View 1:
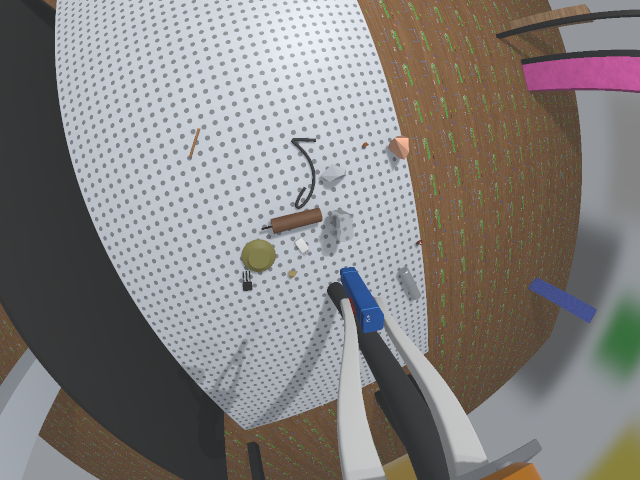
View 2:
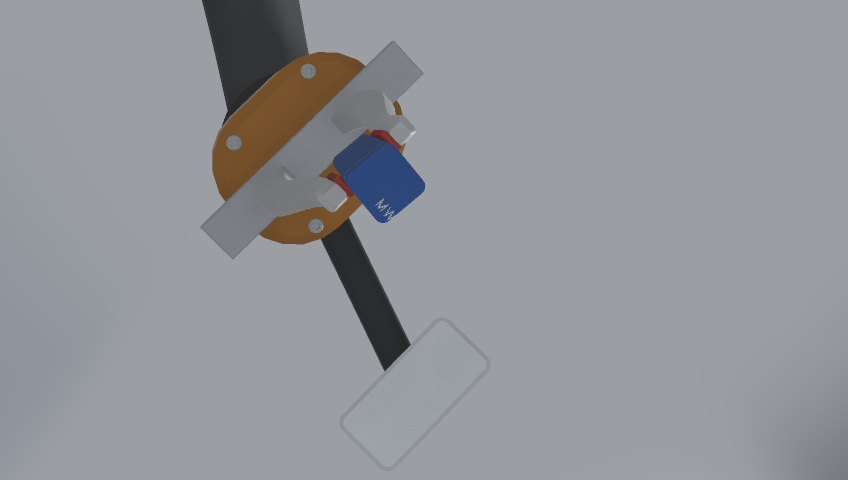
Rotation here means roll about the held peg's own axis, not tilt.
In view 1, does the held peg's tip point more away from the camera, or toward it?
away
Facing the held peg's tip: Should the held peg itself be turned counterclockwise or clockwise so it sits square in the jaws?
counterclockwise
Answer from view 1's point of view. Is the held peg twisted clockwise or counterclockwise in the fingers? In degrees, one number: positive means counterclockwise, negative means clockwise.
4.3
